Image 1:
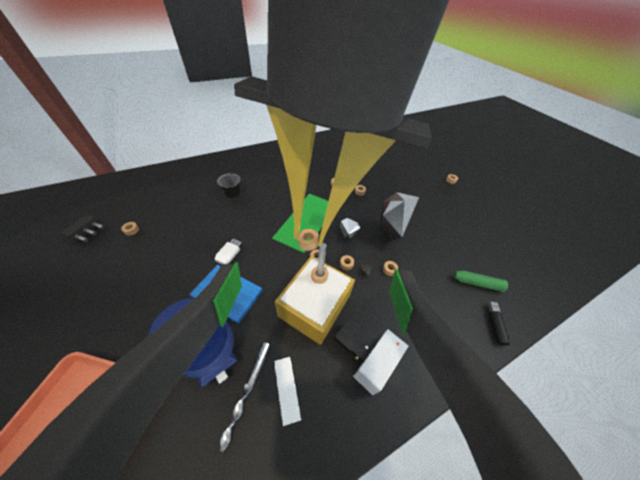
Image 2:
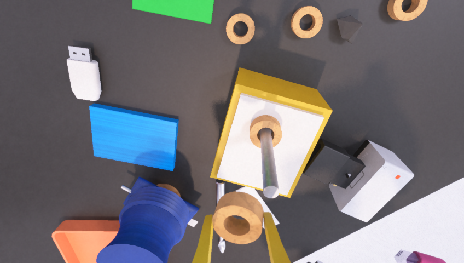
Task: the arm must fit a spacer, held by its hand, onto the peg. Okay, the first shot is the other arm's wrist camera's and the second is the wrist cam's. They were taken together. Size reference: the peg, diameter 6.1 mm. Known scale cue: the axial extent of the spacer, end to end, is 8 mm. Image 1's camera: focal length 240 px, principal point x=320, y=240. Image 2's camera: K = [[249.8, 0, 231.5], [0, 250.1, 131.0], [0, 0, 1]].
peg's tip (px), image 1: x=322, y=245
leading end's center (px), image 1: x=308, y=242
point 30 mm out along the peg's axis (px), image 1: x=325, y=222
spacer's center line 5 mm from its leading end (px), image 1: x=308, y=238
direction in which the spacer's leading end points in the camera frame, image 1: [0.04, 0.66, 0.75]
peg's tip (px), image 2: x=271, y=192
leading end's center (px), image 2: x=240, y=209
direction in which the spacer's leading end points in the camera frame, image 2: [0.18, -0.42, 0.89]
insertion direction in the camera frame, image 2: [0.08, -0.45, 0.89]
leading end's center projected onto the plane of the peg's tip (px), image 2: x=240, y=200
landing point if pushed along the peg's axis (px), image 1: x=308, y=246
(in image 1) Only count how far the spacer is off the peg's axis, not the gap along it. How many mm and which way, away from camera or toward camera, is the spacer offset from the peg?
1.9 mm toward the camera.
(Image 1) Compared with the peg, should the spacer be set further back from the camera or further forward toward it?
Further back
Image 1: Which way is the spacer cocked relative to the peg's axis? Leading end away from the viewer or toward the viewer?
toward
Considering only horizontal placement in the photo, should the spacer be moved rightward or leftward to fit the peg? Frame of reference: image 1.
It should be moved rightward.
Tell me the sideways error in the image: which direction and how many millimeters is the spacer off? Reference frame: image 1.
Left, 12.4 mm
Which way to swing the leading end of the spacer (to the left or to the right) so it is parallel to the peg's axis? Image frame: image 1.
left
